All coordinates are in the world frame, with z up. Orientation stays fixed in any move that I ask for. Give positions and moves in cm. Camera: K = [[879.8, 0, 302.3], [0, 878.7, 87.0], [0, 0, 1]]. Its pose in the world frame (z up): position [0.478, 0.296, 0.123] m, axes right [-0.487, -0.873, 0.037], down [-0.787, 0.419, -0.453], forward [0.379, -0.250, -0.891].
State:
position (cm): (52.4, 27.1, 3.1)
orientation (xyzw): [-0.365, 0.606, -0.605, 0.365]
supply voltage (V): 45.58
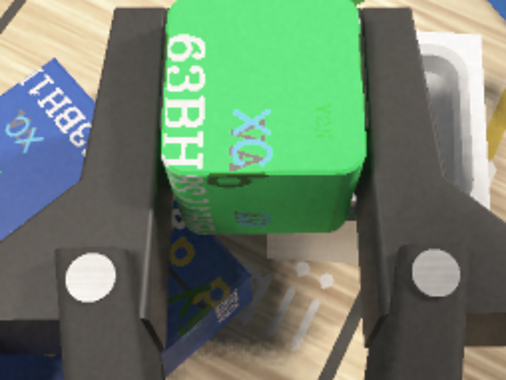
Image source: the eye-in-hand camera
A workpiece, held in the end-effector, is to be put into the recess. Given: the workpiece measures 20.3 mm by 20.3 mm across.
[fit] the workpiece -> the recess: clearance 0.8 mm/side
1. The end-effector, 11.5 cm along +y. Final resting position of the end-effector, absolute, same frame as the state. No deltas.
(52.4, 38.6, 3.1)

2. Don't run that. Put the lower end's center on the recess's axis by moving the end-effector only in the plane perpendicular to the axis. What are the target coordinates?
(52.2, 25.5, 3.1)
